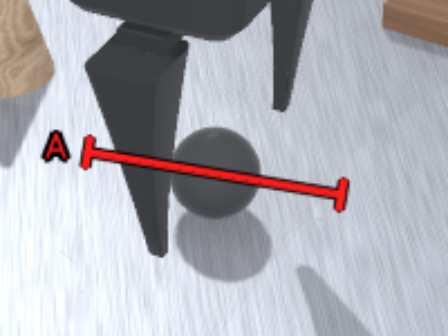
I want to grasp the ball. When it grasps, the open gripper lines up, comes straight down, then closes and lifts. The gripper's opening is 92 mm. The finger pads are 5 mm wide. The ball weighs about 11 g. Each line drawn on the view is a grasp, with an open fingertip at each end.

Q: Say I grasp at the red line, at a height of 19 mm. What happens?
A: It's held firmly, and lifts cleanly.
